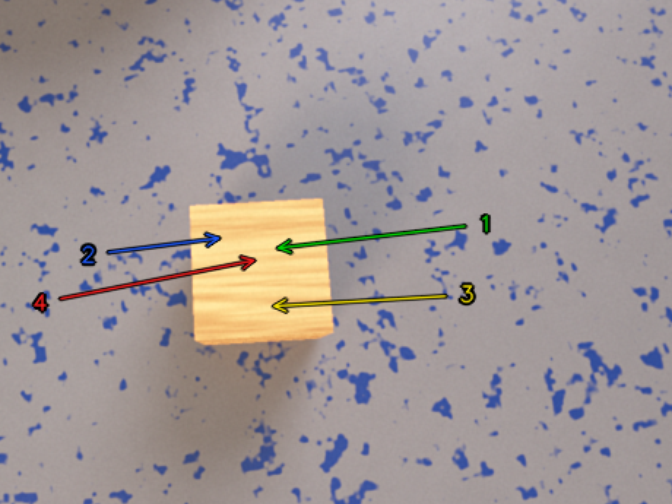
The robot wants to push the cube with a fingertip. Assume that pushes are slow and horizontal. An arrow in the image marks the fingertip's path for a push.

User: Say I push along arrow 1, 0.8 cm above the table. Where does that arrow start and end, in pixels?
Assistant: From (465, 226) to (278, 248)

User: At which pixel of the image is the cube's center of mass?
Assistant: (259, 277)

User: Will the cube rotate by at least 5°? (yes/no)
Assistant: yes
